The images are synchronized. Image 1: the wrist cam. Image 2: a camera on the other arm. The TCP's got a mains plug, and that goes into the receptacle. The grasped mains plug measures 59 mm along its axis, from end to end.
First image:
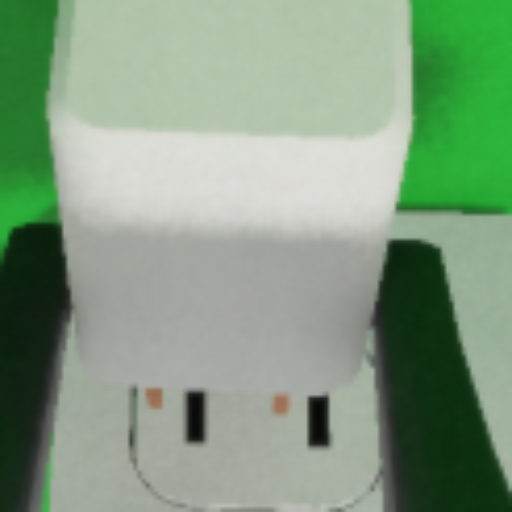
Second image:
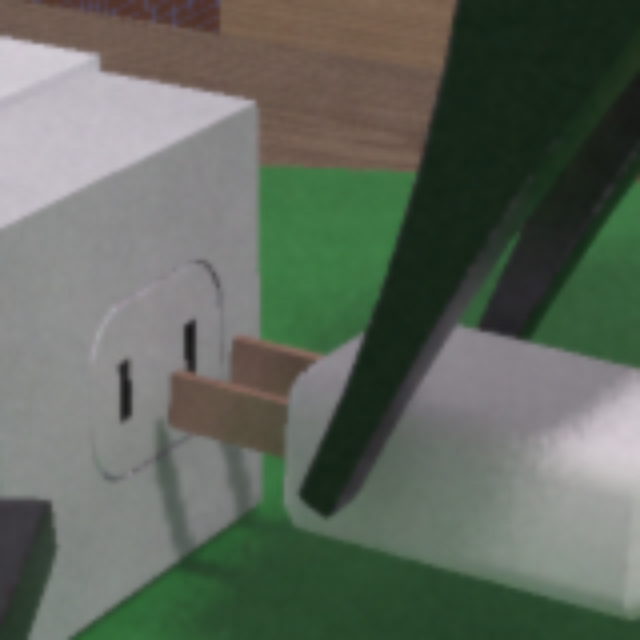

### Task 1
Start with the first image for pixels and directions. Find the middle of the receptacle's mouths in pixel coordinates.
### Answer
(257, 414)
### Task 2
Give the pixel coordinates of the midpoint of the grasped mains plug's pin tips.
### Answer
(218, 384)
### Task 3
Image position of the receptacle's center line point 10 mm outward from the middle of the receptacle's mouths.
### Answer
(262, 375)
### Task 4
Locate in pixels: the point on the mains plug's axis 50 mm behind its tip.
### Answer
(229, 112)
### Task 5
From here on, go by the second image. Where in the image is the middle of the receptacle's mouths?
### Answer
(158, 370)
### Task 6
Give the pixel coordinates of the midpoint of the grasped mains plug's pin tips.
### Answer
(202, 379)
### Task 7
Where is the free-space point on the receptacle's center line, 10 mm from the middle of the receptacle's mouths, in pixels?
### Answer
(236, 388)
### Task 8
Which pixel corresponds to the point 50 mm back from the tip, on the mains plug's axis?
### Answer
(614, 486)
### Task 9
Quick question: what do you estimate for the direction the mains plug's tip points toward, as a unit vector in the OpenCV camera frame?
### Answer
[-0.90, -0.22, 0.37]
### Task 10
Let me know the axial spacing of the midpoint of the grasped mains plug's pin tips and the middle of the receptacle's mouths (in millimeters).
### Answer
3 mm
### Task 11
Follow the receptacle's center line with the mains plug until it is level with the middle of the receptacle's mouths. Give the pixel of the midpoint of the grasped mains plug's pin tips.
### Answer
(179, 374)
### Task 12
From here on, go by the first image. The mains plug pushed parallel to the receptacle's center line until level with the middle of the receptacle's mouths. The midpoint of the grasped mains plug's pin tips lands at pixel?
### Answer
(217, 395)
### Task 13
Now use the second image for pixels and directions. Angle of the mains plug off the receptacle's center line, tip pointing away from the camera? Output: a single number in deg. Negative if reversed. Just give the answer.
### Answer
-2
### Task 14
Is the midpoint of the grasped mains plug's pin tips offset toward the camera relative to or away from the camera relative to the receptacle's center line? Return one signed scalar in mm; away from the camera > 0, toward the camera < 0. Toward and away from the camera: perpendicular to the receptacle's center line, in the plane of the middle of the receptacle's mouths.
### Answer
5
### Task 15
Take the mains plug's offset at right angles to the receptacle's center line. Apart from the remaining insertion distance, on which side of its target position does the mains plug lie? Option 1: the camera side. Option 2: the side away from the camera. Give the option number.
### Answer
2
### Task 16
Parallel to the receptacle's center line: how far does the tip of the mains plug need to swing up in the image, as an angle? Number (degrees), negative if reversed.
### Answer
-1
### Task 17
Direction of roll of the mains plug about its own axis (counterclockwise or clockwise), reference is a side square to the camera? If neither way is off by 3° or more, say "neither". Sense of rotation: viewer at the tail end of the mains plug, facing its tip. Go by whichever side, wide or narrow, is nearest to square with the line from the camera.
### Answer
Counterclockwise
